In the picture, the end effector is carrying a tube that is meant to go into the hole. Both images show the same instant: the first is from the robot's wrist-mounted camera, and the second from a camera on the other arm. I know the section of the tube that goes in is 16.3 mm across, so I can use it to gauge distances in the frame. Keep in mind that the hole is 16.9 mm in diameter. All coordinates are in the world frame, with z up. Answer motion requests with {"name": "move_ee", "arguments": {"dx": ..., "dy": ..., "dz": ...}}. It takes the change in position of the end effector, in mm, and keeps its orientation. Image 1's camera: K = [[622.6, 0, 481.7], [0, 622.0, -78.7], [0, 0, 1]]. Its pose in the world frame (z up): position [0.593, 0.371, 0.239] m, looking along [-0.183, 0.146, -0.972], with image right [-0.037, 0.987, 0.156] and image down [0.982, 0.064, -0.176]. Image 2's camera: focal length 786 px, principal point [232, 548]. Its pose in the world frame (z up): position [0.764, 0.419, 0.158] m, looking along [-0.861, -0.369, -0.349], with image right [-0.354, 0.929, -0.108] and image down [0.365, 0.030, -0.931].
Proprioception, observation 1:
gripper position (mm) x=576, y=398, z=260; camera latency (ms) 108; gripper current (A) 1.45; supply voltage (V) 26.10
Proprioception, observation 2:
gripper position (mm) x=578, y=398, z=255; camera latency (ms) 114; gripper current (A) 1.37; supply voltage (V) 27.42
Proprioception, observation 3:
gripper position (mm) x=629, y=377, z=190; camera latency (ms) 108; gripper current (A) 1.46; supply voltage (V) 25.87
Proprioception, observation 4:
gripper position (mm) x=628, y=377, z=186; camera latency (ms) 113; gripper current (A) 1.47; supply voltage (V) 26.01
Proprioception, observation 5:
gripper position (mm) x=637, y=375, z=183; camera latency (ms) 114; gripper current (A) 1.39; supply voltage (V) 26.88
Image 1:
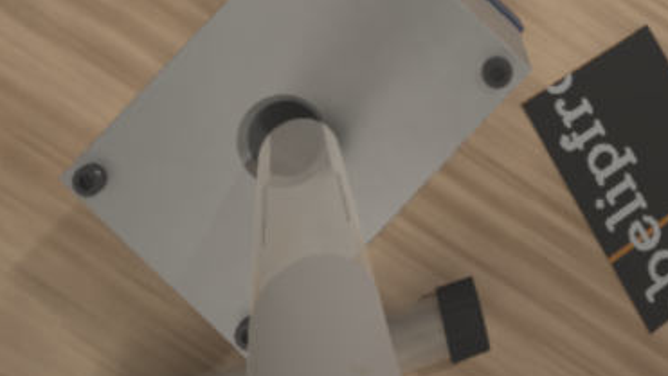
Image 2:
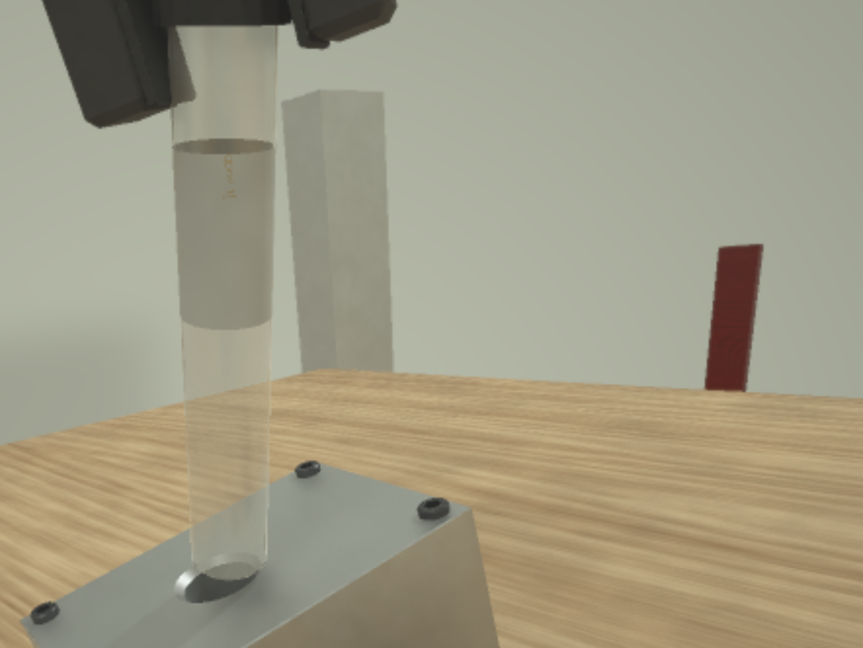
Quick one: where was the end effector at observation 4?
x=628, y=377, z=186

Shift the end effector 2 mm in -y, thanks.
{"name": "move_ee", "arguments": {"dx": 0, "dy": -2, "dz": 0}}

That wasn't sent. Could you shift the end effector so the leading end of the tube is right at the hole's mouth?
{"name": "move_ee", "arguments": {"dx": -2, "dy": -4, "dz": -5}}
